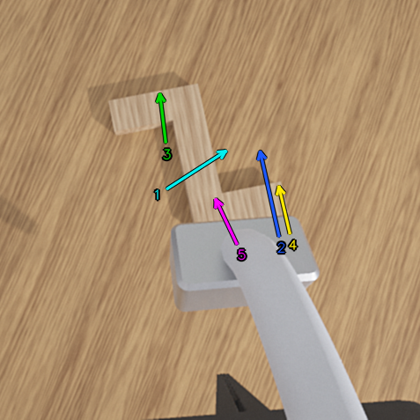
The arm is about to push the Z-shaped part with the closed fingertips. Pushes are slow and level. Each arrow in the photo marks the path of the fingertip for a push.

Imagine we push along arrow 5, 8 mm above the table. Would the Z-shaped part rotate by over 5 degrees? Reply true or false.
false
